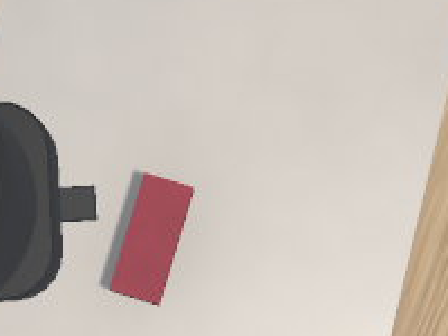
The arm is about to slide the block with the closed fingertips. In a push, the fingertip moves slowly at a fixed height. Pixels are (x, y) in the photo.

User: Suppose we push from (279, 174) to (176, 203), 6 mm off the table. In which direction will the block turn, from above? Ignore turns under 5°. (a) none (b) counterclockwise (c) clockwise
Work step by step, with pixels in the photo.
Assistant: In the photo, it goes mostly left.
The center of mass is at (151, 240).
The push's line passes above the center of mass.
Pushing left, above the center of mass, turns it counterclockwise.
Answer: b
